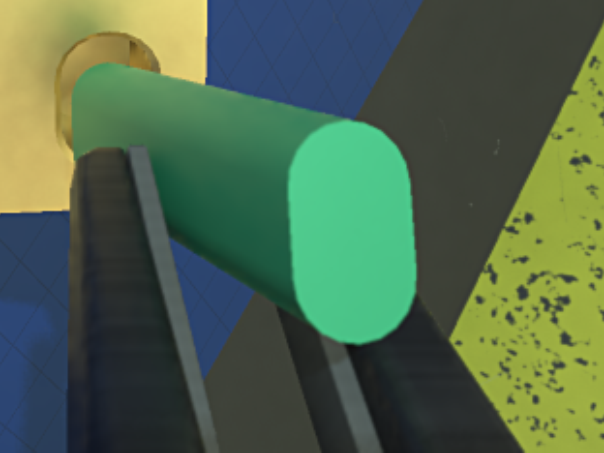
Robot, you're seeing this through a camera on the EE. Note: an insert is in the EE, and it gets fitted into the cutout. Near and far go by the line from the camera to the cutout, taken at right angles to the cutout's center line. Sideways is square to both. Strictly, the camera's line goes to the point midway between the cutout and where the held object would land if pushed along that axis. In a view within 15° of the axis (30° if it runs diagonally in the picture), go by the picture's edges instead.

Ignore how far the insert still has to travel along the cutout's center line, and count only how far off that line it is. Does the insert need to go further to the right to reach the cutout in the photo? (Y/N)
Y

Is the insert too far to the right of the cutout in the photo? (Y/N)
N

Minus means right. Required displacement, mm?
-1.1 mm

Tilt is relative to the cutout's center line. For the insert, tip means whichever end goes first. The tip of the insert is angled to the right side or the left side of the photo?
It is angled to the left side.

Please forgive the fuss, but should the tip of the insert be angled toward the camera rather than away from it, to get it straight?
Yes

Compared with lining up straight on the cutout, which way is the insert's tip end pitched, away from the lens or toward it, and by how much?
Away from the lens, 14°

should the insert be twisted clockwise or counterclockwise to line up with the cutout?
counterclockwise
